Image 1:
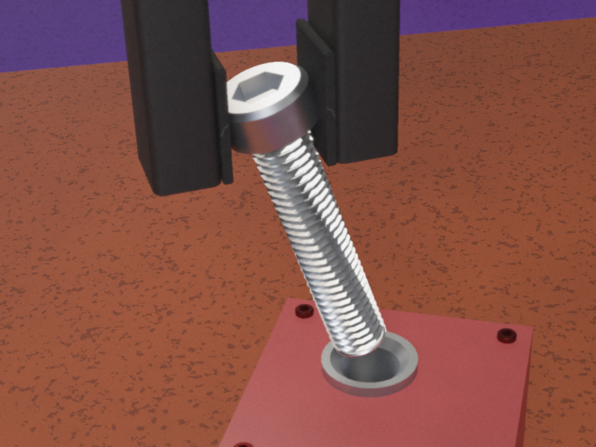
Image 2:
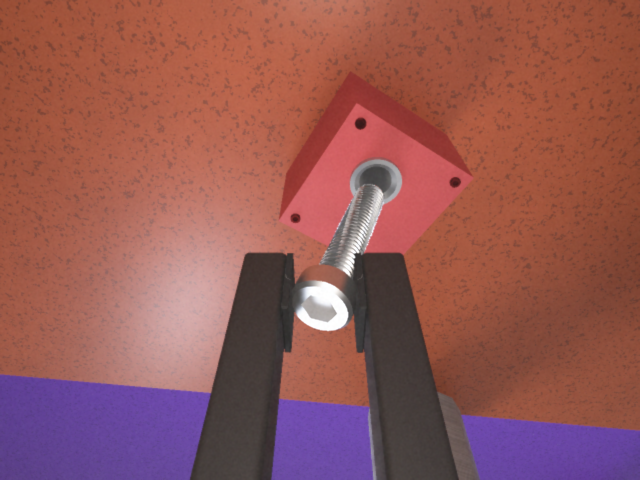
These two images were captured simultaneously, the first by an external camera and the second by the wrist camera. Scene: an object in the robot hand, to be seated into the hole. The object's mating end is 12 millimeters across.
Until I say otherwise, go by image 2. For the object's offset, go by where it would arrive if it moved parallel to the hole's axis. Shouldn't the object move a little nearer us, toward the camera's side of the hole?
Yes
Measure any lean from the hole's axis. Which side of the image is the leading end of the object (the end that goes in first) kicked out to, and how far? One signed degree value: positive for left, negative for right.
-17°
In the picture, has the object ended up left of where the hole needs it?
Yes
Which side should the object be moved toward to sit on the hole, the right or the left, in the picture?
right
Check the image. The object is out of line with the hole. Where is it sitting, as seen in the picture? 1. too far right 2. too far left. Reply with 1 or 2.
2
